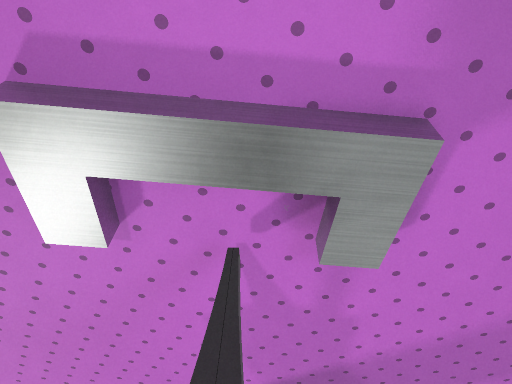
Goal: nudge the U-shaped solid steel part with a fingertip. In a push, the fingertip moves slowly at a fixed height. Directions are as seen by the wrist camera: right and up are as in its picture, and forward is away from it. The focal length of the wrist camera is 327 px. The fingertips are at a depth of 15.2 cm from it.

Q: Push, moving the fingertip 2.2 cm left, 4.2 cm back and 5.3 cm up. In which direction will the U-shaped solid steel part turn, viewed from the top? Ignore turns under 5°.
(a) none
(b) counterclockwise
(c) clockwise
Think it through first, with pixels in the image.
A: The push goes from [234, 253] to [160, 119].
In the image, it goes mostly up.
The center of mass is at [216, 170].
The push's line passes left of the center of mass.
Pushing up, left of the center of mass, turns it clockwise.
Answer: c
